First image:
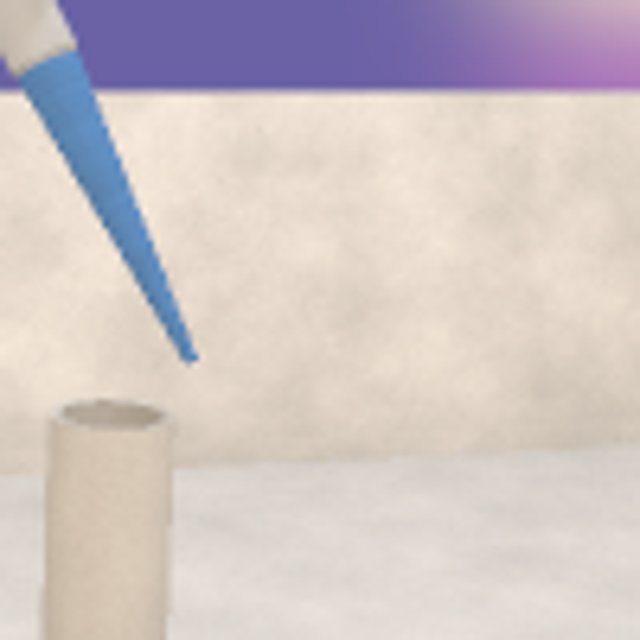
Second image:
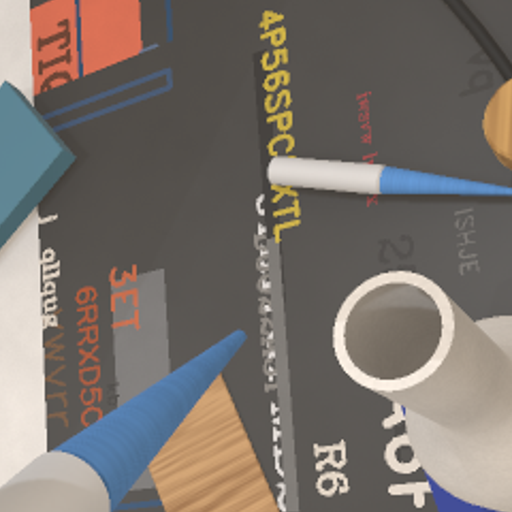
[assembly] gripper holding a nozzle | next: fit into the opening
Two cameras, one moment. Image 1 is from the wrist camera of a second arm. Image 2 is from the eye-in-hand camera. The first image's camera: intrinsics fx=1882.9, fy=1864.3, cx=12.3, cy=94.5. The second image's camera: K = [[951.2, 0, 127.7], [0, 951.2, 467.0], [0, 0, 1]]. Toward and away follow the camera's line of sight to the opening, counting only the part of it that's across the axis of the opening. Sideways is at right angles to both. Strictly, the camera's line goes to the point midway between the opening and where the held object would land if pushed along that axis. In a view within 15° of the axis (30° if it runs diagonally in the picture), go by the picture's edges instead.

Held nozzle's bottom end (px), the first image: (192, 362)
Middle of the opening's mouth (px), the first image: (111, 414)
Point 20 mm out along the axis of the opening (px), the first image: (116, 267)
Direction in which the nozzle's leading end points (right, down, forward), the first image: [0.42, 0.88, -0.20]
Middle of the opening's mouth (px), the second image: (391, 331)
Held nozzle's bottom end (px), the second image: (240, 336)
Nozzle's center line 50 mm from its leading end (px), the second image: (64, 497)
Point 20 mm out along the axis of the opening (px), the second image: (343, 296)
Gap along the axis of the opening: 2.8 mm
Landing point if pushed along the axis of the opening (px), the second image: (248, 340)
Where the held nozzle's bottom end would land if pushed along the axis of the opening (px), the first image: (191, 382)
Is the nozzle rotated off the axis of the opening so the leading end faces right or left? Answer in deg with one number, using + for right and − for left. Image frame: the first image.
27.8
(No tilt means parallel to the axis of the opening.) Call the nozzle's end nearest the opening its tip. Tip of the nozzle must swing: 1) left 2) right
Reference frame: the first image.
1
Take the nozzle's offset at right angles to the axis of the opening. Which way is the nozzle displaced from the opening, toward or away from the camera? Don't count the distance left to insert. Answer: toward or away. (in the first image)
away
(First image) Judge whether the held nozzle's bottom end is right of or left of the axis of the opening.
Right
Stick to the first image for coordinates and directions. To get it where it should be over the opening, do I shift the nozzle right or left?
left
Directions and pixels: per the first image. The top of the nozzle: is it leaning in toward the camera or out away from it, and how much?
Out away from the camera, 16.8 degrees
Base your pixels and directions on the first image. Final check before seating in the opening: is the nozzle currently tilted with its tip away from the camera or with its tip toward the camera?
It is tilted with its tip 16.8° toward the camera.
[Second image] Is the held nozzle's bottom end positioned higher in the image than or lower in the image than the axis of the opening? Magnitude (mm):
Lower, 11.2 mm
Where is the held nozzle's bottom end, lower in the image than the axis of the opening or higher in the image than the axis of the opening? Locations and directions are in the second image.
Lower
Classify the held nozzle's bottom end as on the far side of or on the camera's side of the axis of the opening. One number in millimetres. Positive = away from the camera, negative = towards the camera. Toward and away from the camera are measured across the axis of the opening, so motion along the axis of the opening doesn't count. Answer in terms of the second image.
18.7
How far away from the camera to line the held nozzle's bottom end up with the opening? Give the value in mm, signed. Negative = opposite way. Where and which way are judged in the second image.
-18.7
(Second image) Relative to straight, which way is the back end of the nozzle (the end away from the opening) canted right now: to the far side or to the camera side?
Camera side
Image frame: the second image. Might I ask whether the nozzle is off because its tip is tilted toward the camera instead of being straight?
No
